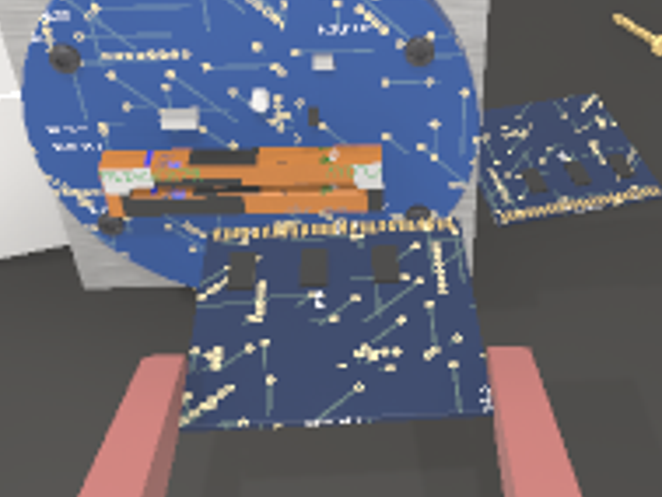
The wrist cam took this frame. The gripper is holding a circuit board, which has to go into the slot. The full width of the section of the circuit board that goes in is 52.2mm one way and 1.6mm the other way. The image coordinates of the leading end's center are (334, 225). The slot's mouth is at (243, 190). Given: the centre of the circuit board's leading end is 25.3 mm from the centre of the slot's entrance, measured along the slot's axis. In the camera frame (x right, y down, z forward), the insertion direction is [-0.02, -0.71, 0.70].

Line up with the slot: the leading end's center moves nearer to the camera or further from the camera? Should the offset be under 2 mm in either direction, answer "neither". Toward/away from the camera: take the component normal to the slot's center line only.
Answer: Further

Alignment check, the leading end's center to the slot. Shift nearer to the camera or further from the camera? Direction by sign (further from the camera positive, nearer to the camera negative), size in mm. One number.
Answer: 13.8

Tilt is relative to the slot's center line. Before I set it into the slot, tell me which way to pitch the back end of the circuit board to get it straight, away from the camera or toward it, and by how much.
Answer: Away from the camera by 5°

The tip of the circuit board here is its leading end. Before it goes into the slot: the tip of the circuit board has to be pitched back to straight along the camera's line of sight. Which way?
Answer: Toward the lens

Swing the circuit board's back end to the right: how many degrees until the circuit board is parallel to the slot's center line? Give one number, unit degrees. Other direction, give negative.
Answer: -1

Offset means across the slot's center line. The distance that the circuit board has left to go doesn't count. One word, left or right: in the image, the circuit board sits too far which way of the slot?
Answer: right

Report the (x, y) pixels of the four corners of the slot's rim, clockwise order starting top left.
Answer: (130, 189), (356, 184), (356, 192), (132, 196)

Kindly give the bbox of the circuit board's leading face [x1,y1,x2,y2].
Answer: [211, 216, 456, 234]

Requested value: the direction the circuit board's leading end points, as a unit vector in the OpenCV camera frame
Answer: [-0.06, -0.65, 0.76]

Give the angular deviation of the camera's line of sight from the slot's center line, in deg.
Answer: 39 deg

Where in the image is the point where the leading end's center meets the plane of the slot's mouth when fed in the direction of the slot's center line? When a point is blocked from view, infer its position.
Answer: (336, 152)
